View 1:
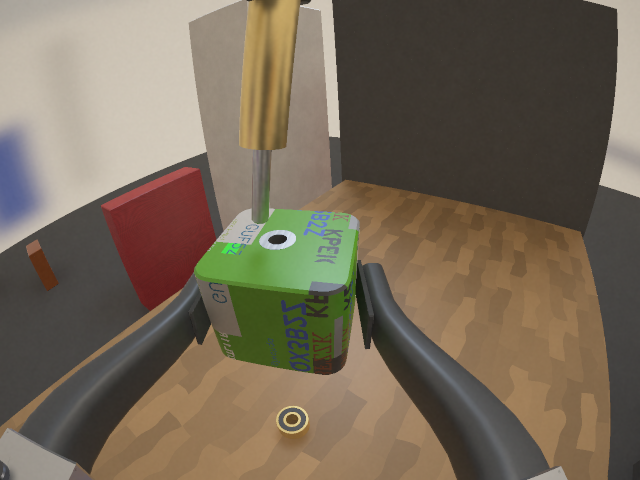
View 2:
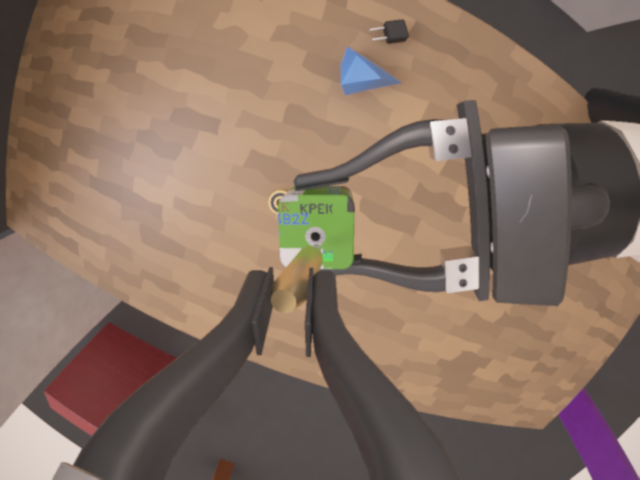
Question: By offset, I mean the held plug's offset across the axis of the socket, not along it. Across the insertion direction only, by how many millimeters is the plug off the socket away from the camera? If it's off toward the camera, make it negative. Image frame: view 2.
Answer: +3.2 mm
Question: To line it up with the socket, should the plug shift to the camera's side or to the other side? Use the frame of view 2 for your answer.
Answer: the camera's side
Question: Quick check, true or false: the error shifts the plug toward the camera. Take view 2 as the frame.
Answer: False
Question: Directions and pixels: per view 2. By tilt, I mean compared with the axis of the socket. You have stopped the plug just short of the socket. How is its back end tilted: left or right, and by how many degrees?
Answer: Left, 5.6°
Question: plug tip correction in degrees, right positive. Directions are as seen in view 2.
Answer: -5.6
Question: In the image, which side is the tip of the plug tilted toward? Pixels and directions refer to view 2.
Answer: Right
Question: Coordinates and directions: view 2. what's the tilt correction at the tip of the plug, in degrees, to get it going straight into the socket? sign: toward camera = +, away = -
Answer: +5.7°
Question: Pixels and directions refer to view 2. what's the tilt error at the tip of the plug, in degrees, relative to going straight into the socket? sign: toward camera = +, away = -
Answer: -5.7°
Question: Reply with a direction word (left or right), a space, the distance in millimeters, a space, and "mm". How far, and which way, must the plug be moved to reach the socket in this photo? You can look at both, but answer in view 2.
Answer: left 1.8 mm
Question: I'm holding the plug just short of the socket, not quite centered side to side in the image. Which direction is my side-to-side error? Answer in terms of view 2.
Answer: Rightward.
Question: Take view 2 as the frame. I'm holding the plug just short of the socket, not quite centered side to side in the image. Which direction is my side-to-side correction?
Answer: Leftward.
